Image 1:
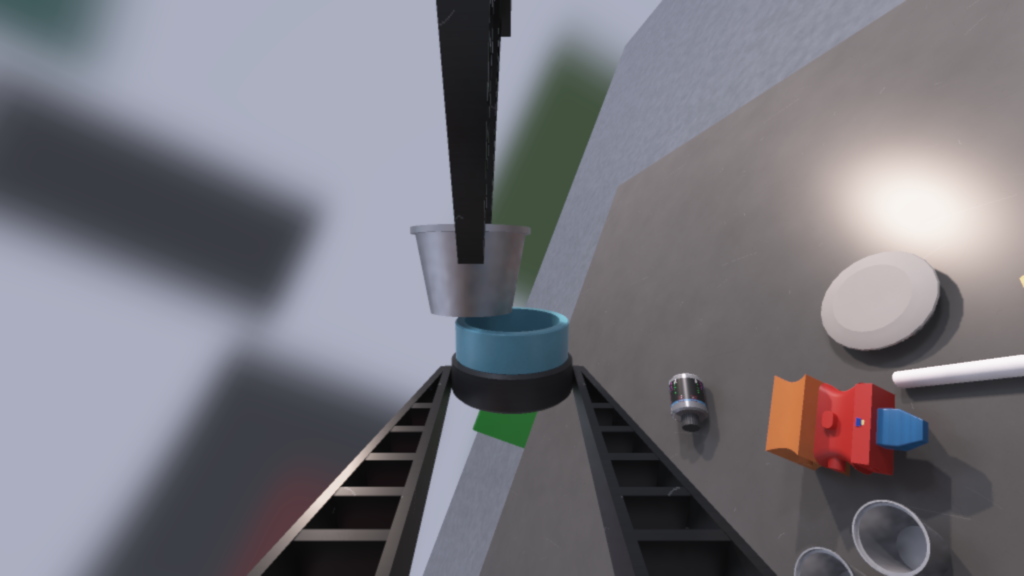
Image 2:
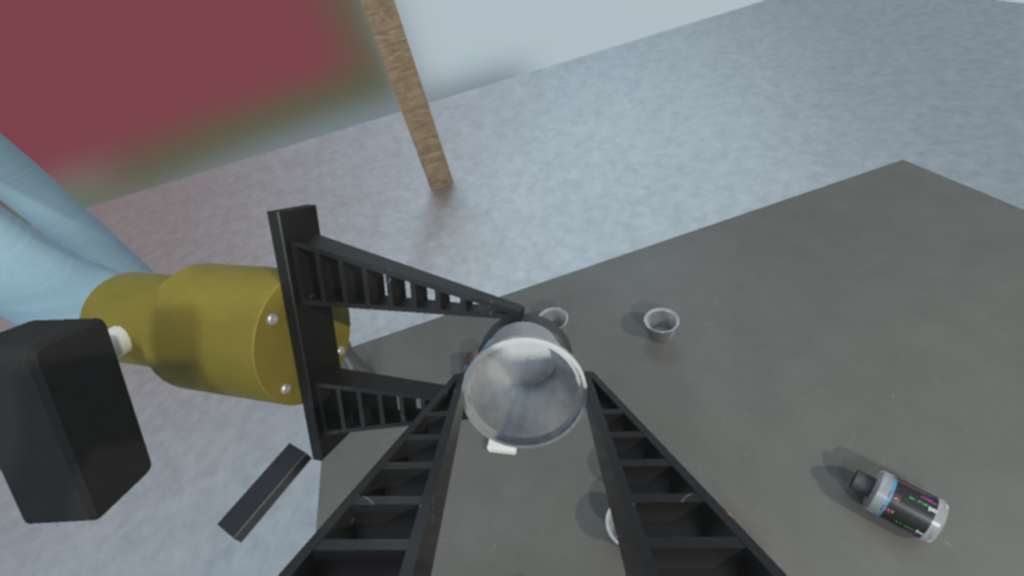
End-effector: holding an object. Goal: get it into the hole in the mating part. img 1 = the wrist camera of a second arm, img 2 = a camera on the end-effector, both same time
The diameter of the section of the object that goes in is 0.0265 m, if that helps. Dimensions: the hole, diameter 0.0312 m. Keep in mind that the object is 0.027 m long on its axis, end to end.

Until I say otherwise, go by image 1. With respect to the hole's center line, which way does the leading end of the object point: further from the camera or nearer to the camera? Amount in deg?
nearer, 5.6°

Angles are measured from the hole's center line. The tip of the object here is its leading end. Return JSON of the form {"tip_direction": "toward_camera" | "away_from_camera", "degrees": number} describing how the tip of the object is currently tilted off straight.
{"tip_direction": "toward_camera", "degrees": 5.6}

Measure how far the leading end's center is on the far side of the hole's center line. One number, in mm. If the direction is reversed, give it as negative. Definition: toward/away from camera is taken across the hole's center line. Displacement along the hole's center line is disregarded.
+2

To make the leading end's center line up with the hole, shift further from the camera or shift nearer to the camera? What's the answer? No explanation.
nearer

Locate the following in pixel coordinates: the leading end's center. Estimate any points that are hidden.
(471, 311)

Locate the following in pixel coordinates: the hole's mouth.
(511, 318)

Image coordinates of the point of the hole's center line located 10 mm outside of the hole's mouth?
(511, 288)

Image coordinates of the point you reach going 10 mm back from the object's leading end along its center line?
(471, 281)

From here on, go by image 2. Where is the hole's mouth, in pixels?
(520, 384)

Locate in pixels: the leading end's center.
(523, 355)

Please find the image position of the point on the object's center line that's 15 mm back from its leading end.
(523, 375)

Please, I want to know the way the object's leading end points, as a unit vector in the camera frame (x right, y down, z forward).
[0.02, -0.30, 0.95]

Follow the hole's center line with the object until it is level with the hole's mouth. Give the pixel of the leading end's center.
(523, 352)

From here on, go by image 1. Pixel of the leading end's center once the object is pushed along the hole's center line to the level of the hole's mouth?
(471, 318)
